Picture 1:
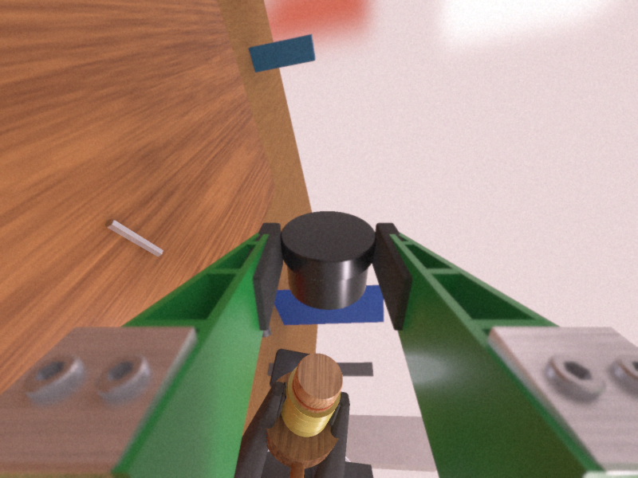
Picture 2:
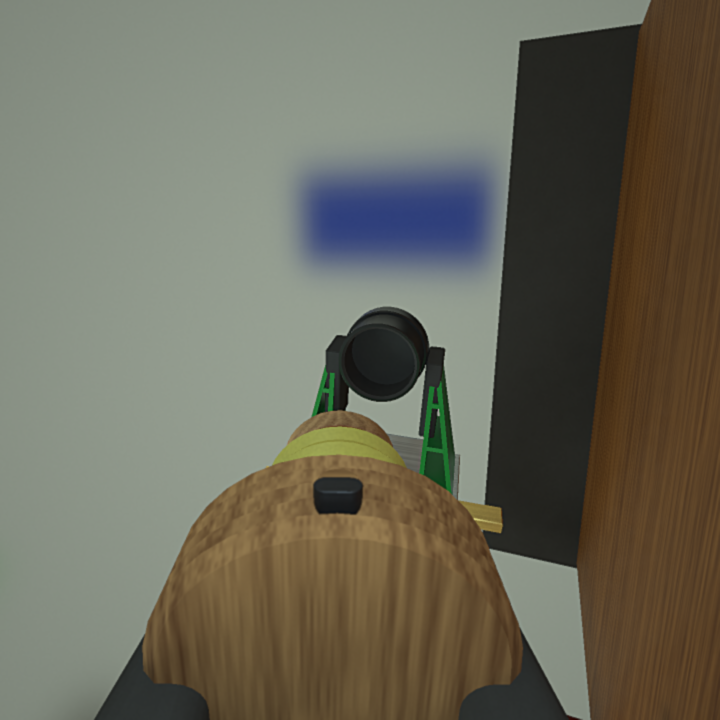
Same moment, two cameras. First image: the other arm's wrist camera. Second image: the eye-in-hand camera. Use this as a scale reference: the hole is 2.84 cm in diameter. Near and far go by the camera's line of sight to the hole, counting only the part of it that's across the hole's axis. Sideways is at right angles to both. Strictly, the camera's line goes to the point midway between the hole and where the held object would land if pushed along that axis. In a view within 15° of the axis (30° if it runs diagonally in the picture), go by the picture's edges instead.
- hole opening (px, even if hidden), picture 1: (327,280)
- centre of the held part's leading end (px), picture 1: (320,374)
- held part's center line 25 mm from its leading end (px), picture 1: (310,395)
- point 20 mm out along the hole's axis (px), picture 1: (326,312)
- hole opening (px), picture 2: (378,364)
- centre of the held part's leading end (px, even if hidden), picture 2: (339,457)
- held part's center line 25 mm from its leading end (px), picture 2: (338,521)
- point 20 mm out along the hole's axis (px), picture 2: (368,382)
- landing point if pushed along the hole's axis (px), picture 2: (385,366)
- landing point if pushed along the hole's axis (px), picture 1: (320,281)

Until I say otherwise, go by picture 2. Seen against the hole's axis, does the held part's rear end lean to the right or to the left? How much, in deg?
13 degrees right

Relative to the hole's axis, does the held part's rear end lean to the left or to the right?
right

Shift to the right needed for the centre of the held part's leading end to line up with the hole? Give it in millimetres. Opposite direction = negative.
-3

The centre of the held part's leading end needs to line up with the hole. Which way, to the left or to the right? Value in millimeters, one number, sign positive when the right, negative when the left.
-3
